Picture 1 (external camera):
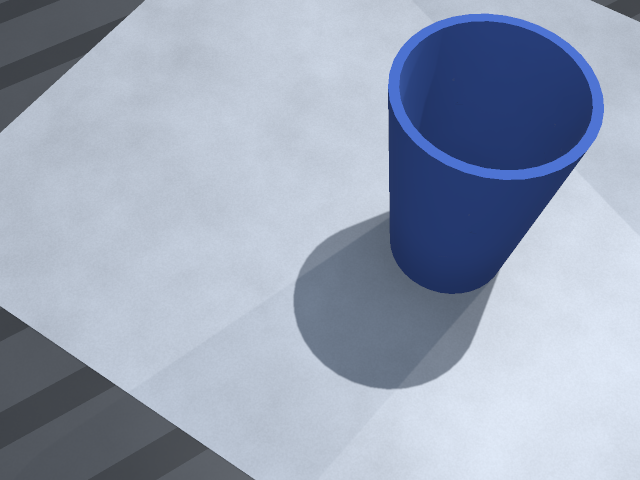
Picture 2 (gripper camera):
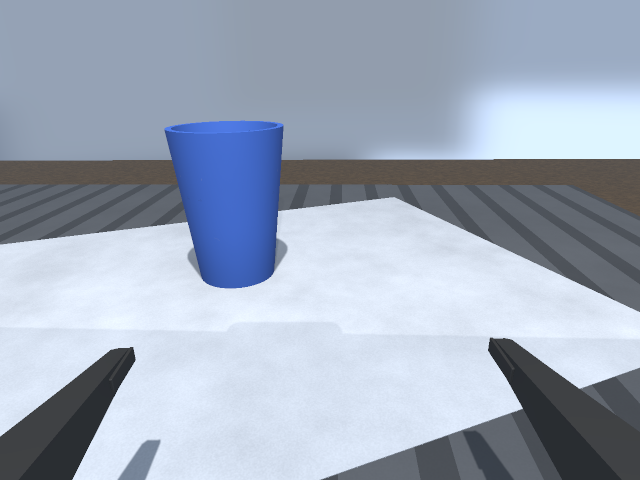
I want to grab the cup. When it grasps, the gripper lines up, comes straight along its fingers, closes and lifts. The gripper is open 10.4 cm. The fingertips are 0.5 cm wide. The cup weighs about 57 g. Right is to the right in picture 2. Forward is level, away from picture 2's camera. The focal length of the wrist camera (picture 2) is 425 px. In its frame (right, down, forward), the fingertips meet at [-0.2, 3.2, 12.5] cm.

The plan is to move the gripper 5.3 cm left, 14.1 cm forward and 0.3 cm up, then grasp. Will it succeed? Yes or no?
Yes
